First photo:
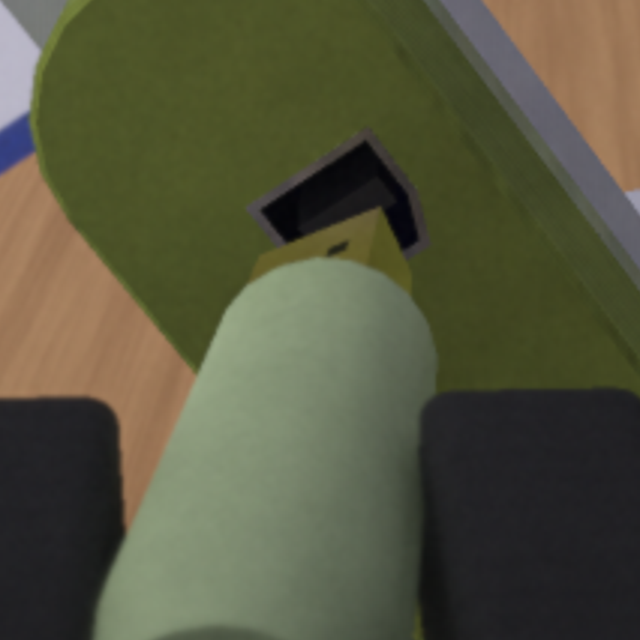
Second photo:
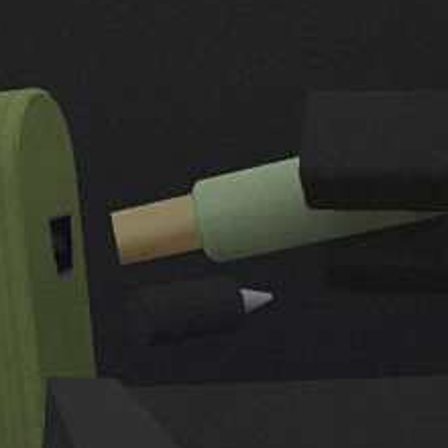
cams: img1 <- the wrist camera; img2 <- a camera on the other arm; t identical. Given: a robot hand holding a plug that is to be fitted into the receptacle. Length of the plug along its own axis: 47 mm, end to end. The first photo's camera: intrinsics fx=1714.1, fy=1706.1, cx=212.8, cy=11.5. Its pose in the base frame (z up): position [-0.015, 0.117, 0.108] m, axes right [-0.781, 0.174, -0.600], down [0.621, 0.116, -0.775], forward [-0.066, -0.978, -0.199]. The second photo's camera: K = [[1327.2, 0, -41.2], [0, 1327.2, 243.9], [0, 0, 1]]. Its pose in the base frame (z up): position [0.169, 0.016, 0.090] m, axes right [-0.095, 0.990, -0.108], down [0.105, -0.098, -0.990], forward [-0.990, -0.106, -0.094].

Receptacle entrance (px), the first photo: [347, 219]
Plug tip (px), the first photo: [345, 283]
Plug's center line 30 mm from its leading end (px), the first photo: [285, 514]
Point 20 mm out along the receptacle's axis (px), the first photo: [348, 372]
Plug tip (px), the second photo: [123, 240]
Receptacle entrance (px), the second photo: [62, 244]
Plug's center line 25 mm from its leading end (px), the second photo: [300, 201]
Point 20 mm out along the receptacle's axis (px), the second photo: [200, 235]
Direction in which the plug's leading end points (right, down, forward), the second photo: [-0.89, 0.21, 0.41]
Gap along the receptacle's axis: 9 mm
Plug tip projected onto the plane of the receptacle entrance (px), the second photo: [62, 244]
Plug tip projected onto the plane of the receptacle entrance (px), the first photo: [344, 221]
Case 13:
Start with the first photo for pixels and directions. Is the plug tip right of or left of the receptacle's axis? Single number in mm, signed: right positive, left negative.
0
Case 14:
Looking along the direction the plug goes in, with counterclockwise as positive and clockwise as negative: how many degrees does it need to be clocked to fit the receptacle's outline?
11°
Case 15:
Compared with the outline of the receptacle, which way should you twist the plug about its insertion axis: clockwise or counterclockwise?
Twist it counterclockwise.
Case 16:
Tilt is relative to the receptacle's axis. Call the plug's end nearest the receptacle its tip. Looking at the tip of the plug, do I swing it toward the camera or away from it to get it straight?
Toward
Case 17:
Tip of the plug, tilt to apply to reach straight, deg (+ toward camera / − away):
7°
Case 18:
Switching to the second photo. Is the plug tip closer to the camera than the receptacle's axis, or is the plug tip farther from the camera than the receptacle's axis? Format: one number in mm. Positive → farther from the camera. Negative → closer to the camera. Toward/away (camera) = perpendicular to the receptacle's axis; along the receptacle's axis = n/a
0
